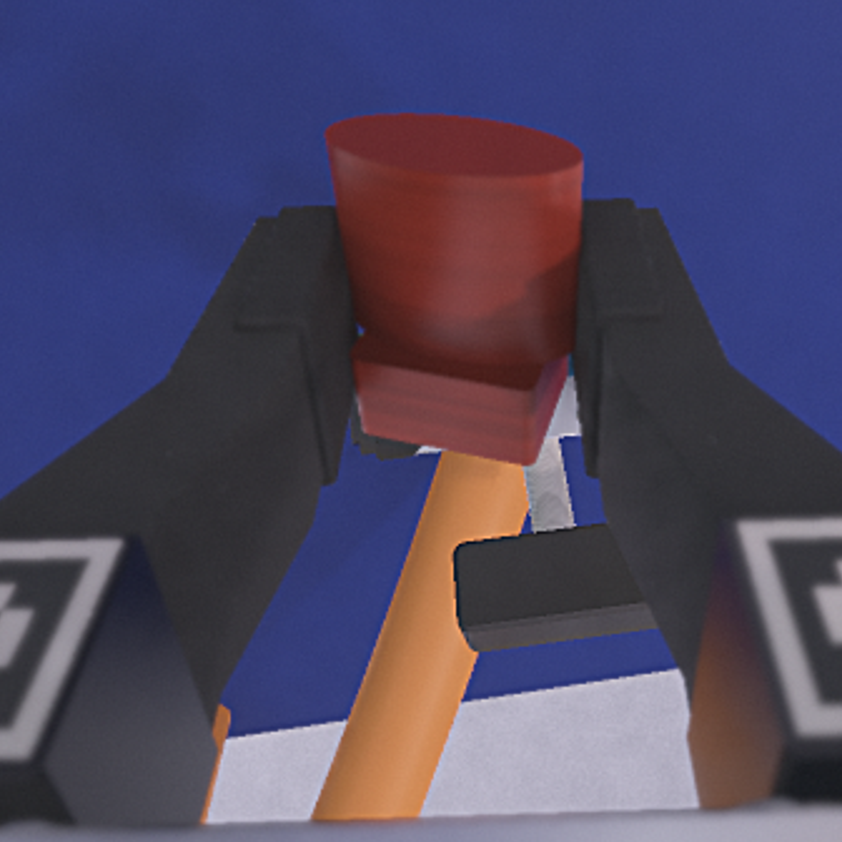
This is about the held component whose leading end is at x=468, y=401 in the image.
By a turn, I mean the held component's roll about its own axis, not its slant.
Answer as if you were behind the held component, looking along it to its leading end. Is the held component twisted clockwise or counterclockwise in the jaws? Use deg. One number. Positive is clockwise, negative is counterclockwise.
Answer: 17
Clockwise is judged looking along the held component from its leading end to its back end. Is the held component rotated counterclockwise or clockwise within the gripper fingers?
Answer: counterclockwise
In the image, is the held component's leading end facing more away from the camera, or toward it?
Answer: away
